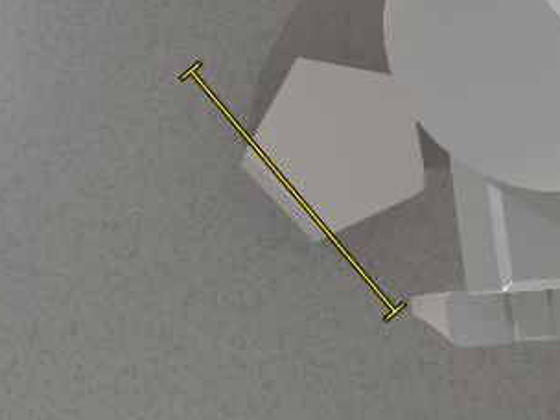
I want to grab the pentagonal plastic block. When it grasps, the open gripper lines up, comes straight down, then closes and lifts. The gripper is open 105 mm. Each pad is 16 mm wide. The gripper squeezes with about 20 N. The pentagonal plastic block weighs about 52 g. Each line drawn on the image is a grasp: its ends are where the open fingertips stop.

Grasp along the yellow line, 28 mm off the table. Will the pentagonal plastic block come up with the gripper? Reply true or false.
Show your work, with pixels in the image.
Open fingertips: [190, 70] and [394, 311]
Way in: clear.
Between the pads: nothing. They close 6 mm short of it.
Answer: false
